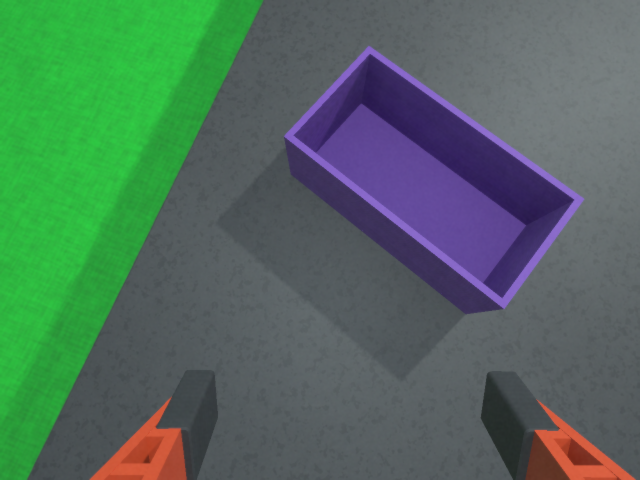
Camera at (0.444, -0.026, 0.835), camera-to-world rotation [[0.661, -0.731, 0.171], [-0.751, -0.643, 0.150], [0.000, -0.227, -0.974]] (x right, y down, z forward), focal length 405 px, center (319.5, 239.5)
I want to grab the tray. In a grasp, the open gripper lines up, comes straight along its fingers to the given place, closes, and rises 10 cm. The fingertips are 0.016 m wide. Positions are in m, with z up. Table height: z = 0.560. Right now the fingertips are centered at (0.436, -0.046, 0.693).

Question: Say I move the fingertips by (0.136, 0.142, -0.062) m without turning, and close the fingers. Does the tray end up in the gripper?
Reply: No

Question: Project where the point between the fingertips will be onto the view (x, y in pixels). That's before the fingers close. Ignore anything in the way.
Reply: (308, 26)

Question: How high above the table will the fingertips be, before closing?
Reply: 0.072 m

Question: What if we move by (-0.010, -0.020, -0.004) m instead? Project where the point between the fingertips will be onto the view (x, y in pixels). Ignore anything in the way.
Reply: (374, 461)

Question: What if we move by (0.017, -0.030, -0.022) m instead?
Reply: (435, 407)
